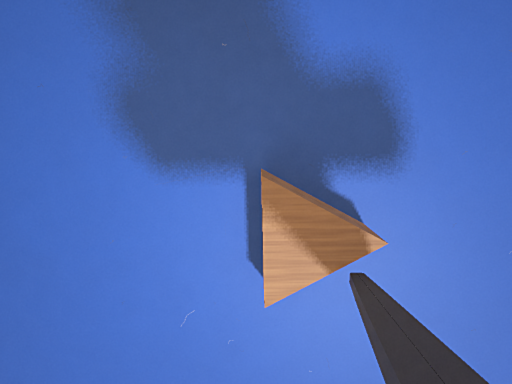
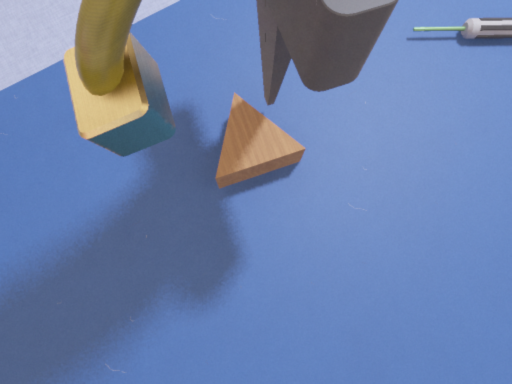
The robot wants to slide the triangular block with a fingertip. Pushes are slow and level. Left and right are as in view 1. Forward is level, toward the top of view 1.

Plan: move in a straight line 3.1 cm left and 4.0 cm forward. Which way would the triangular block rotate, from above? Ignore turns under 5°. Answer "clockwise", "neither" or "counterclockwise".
counterclockwise
